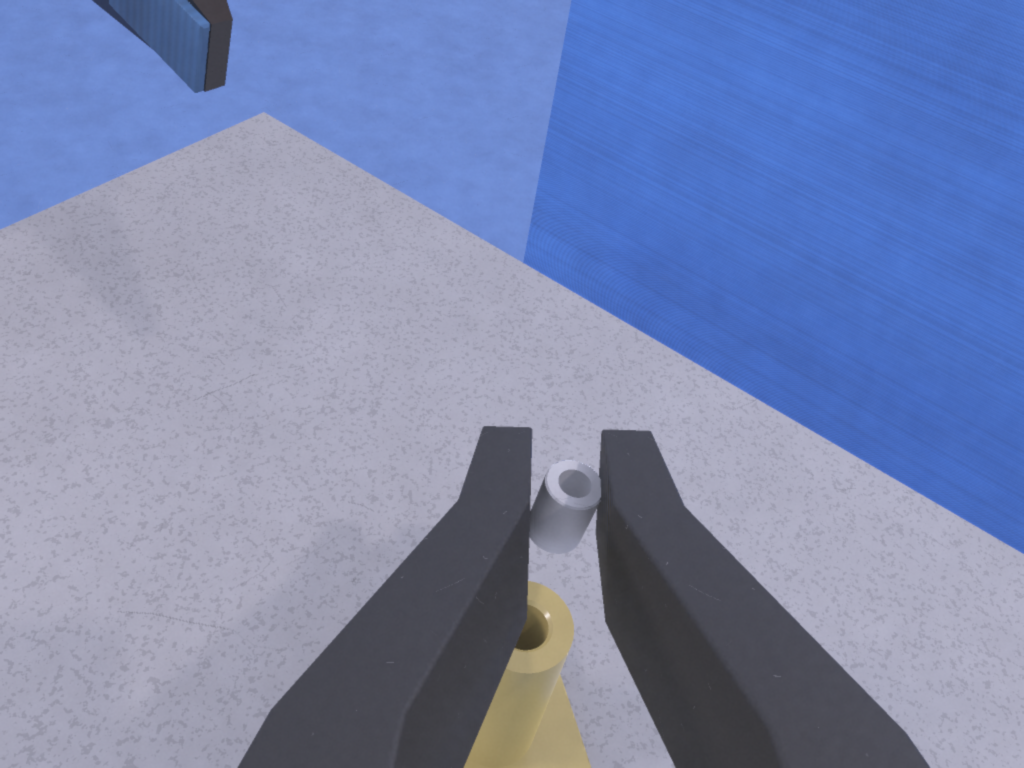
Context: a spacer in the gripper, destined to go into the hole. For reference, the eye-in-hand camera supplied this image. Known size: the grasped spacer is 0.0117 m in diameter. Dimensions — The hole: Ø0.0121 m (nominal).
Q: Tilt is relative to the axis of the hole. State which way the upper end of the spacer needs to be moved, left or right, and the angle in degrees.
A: Left, 5 degrees
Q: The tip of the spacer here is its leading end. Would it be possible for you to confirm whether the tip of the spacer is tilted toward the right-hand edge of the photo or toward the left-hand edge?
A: It is tilted toward the left-hand edge.
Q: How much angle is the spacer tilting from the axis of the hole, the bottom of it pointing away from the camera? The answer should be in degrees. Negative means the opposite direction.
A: -1
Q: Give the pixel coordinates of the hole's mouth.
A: (524,624)
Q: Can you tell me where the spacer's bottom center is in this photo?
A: (554,528)
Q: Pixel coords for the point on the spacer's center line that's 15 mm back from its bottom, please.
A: (573,486)
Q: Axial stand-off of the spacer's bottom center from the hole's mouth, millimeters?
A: 41 mm
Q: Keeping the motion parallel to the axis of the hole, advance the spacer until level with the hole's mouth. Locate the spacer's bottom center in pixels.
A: (525,623)
